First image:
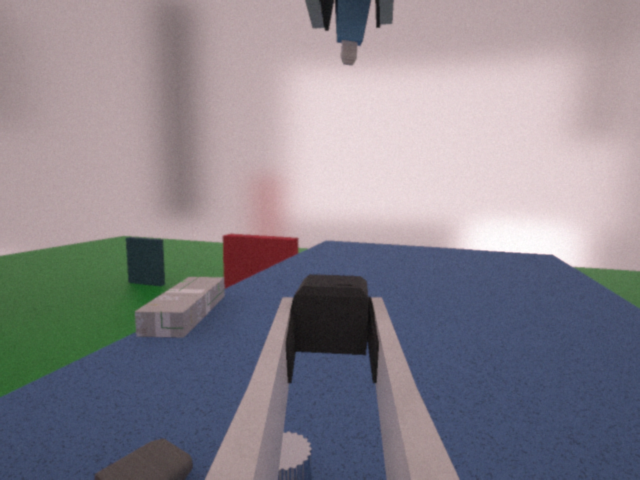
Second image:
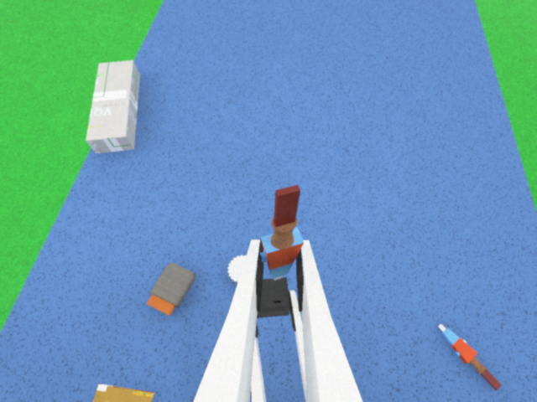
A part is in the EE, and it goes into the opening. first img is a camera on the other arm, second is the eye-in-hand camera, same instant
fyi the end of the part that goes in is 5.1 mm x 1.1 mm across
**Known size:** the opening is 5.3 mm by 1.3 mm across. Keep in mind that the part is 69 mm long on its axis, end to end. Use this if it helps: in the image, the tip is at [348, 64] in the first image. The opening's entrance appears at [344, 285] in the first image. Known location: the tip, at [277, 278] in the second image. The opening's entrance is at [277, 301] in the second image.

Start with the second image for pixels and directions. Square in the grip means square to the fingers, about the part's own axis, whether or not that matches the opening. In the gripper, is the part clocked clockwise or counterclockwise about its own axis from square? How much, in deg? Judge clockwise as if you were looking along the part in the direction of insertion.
Unclear from this view: somewhere between 5 degrees counterclockwise and 35 degrees counterclockwise. A closer look or another angle would help.
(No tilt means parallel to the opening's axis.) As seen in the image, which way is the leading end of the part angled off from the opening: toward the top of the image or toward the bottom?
bottom
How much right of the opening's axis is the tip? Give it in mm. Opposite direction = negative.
-0.2
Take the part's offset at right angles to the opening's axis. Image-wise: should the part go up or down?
Up
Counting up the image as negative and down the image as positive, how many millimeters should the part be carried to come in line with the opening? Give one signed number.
-3.3 mm
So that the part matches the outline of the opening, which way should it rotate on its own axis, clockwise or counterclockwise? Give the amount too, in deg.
Unclear from this view: probably between 20 degrees clockwise and 10 degrees counterclockwise. I'd look again from closer, or from another side.
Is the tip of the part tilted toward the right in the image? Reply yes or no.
no
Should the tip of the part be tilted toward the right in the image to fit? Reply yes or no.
yes
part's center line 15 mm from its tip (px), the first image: [351, 14]
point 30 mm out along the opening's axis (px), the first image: [346, 195]
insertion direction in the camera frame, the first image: [-0.02, 0.99, 0.14]
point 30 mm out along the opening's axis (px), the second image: [277, 291]
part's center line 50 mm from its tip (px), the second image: [284, 223]
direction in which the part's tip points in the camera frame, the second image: [-0.05, 0.58, 0.82]
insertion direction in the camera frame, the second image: [-0.01, 0.48, 0.88]
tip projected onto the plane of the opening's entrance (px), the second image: [277, 307]
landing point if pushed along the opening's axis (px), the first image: [342, 287]
